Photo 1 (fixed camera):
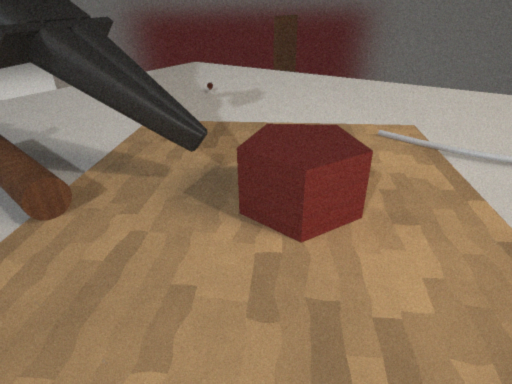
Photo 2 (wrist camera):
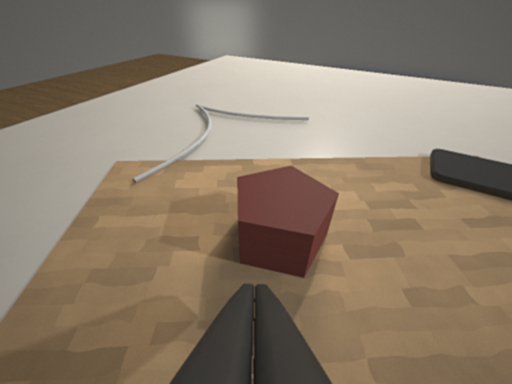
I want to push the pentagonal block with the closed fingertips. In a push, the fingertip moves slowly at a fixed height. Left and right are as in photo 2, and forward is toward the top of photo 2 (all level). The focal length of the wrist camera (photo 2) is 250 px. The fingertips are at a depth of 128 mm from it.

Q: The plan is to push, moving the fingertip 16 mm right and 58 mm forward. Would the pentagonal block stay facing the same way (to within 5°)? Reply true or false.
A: true

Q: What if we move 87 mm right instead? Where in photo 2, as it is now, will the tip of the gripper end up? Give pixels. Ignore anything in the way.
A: (422, 299)
